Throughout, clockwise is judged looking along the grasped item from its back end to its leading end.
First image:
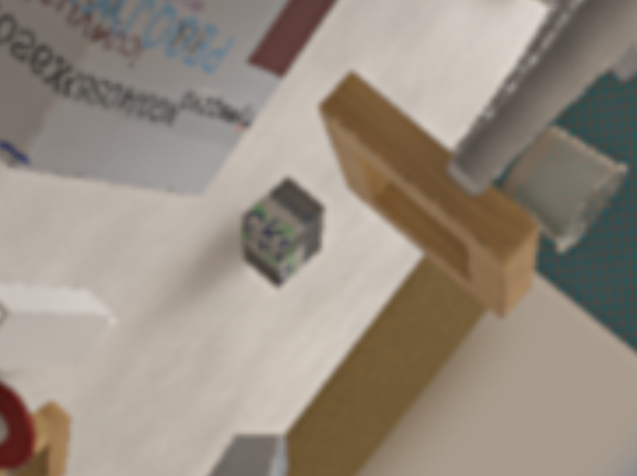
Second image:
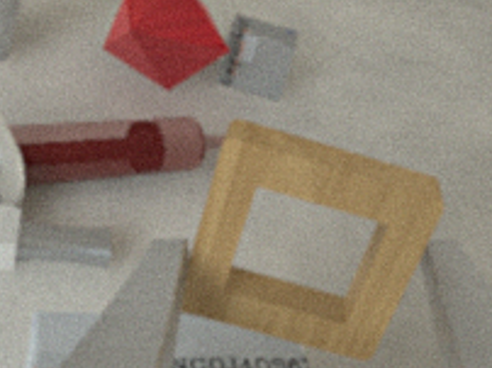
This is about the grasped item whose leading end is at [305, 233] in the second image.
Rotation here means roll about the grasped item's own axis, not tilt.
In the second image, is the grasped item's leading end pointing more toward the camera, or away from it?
Away
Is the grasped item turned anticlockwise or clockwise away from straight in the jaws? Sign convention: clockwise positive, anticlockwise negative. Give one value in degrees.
+17
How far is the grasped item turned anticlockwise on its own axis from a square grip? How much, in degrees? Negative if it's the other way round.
-17
